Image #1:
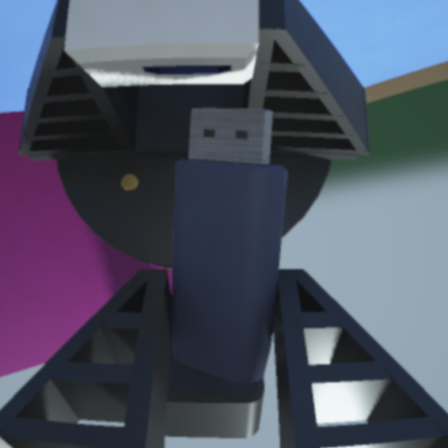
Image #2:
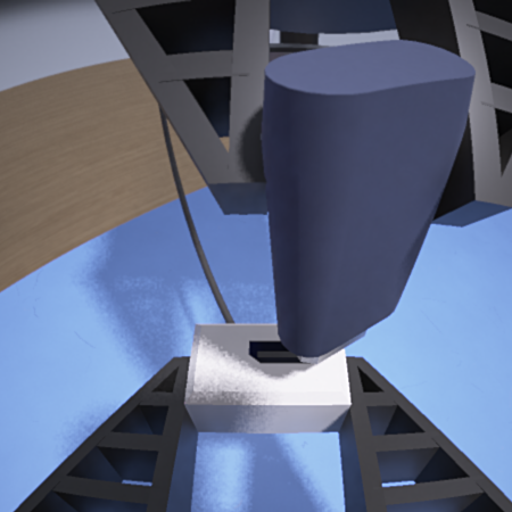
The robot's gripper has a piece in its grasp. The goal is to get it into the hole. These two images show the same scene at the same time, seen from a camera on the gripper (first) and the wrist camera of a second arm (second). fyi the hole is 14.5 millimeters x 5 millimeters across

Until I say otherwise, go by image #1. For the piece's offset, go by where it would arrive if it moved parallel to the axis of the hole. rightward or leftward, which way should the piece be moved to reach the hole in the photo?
leftward

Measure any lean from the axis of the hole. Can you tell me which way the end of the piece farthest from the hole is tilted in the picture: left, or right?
Left

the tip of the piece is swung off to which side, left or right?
right

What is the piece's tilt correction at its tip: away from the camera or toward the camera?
The tip needs 8° away from the camera.

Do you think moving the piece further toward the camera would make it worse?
No

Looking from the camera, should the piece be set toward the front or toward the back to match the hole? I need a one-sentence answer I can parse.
It should be set toward the front.

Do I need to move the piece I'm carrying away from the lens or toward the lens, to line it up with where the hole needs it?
I need to move it toward the lens.
